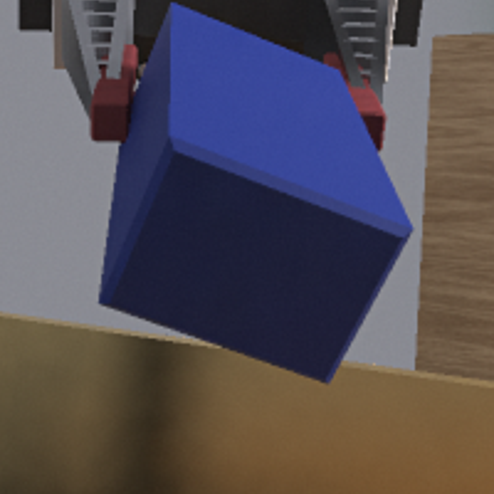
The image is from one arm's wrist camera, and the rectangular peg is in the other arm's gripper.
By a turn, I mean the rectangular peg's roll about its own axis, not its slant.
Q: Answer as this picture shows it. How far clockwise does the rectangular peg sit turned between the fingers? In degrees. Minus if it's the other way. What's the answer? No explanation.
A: 20
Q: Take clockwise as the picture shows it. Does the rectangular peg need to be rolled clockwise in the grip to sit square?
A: no
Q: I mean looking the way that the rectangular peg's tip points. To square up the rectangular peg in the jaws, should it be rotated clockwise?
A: yes
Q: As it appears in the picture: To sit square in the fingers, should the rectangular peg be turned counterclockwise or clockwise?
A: counterclockwise
